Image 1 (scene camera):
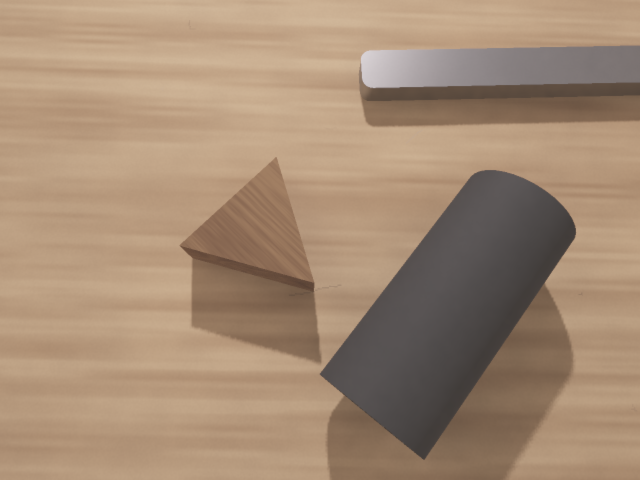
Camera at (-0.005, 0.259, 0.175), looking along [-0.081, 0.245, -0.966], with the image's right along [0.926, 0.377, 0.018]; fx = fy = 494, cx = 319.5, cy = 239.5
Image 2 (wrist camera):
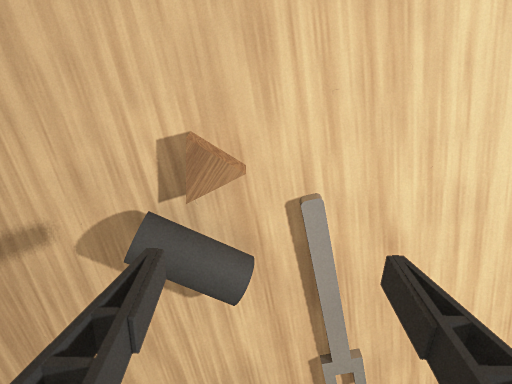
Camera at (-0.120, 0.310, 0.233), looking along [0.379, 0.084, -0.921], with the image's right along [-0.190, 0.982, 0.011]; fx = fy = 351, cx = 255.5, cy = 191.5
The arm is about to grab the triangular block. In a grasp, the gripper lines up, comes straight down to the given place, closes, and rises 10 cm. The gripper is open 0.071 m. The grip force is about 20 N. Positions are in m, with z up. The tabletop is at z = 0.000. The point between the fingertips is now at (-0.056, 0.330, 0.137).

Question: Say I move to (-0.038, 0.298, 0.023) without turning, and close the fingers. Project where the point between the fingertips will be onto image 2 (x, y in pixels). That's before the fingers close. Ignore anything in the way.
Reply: (209, 177)

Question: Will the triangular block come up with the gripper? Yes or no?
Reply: No
